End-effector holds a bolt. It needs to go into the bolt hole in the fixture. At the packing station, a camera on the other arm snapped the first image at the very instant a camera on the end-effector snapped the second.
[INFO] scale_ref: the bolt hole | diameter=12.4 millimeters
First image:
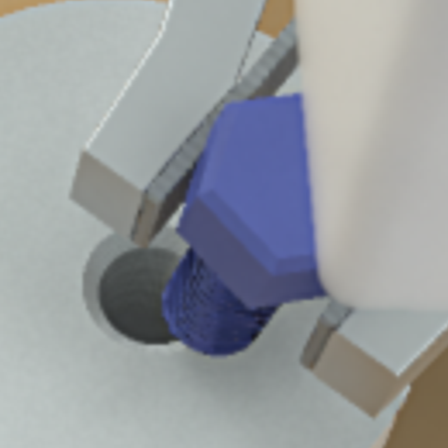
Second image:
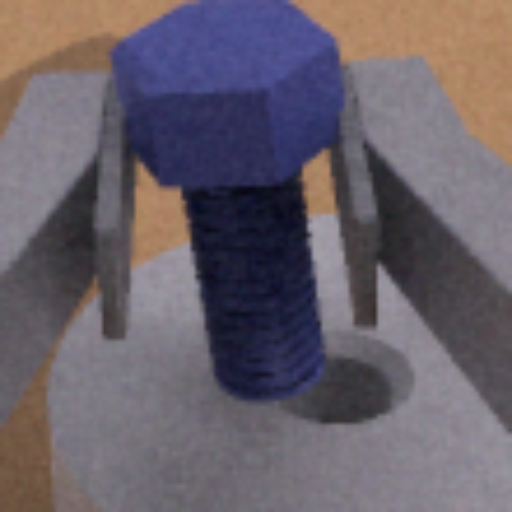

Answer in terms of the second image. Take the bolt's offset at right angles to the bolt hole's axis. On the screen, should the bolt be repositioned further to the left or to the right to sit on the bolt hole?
It should be repositioned further to the right.
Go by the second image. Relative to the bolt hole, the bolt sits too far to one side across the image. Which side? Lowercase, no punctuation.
left
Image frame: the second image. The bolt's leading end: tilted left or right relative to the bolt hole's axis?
Right
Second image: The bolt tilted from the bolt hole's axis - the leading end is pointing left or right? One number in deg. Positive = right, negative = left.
+8
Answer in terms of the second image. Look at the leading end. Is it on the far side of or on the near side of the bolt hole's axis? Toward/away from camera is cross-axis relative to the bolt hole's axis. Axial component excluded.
Near side
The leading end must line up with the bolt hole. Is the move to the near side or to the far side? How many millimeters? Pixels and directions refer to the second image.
1.8 mm to the far side
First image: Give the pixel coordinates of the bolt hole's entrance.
[154, 287]
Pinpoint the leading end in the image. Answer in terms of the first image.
[213, 308]
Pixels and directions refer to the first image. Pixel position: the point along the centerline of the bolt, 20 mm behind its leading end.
[256, 244]
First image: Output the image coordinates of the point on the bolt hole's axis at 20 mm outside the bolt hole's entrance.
[174, 206]
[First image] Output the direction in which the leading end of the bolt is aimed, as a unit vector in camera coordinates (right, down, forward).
[-0.12, 0.41, 0.90]
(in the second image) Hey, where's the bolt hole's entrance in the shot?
[336, 375]
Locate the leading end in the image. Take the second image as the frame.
[270, 370]
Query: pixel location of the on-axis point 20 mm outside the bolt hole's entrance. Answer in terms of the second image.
[344, 214]
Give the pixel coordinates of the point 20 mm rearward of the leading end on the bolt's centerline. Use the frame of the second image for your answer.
[245, 207]
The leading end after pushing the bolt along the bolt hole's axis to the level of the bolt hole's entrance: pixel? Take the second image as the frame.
[269, 383]
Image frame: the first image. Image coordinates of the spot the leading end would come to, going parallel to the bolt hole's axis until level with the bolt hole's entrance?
[211, 315]
